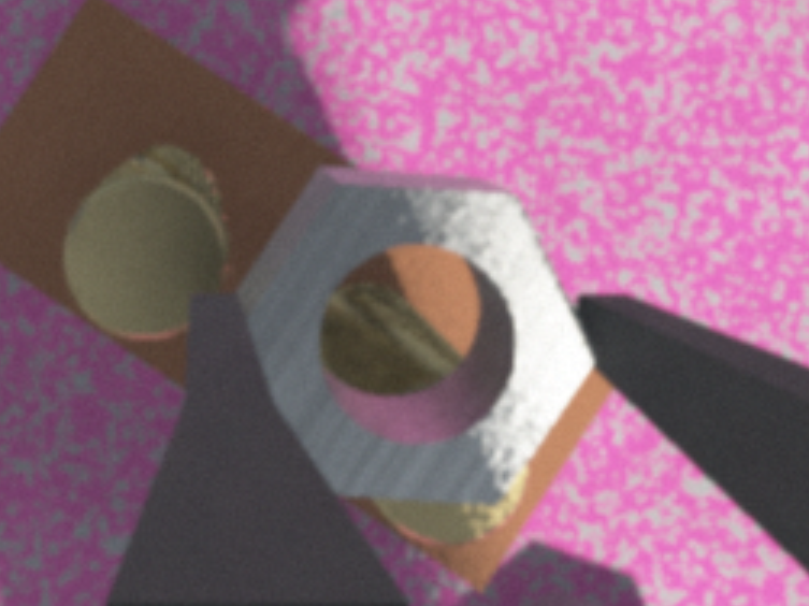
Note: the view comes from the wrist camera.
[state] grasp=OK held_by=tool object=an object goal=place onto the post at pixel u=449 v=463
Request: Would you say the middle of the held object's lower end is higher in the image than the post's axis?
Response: yes

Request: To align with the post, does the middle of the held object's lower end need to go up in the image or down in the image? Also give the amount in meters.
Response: down, 0.0216 m

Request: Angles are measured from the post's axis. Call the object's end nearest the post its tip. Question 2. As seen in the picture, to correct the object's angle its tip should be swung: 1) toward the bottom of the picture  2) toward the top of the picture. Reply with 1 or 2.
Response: 1

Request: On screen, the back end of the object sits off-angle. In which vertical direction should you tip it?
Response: Up

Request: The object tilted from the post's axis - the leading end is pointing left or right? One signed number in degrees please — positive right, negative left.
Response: -1

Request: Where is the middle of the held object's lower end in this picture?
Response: x=390, y=309

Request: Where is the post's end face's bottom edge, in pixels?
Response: x=449, y=542

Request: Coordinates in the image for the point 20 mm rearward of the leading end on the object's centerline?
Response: x=417, y=343

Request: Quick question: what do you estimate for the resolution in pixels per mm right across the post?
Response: 7.2

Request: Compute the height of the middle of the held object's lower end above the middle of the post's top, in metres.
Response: 0.0012 m

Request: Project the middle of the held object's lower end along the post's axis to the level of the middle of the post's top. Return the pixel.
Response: x=388, y=307

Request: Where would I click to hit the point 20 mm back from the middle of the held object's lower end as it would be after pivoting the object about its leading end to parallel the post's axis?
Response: x=414, y=336

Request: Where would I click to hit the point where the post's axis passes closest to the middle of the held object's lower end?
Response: x=450, y=466
